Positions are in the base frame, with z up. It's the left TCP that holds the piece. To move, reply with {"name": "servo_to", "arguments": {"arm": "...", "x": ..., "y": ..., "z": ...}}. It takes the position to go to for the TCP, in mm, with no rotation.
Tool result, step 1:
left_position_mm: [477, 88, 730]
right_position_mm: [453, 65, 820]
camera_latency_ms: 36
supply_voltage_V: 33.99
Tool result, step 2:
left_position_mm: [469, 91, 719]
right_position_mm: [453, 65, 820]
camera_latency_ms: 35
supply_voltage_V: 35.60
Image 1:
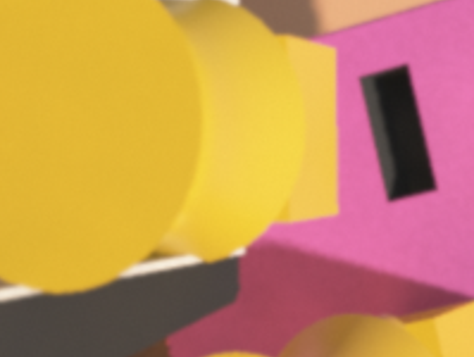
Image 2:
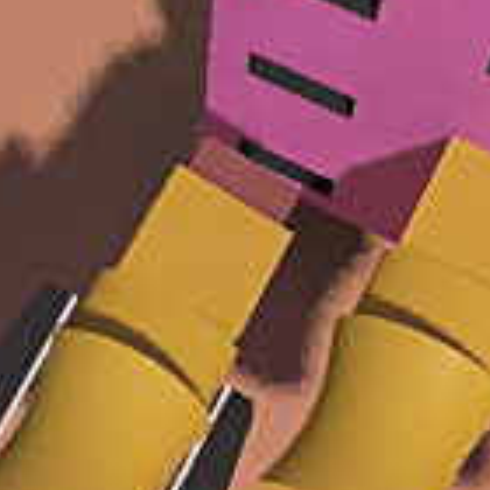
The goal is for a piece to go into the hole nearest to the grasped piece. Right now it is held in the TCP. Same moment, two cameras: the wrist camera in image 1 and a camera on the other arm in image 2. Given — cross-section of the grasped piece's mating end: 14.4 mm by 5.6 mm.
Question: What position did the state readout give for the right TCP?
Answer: [453, 65, 820]
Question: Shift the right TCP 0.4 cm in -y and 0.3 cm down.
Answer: {"name": "servo_to", "arguments": {"arm": "right", "x": 453, "y": 61, "z": 817}}
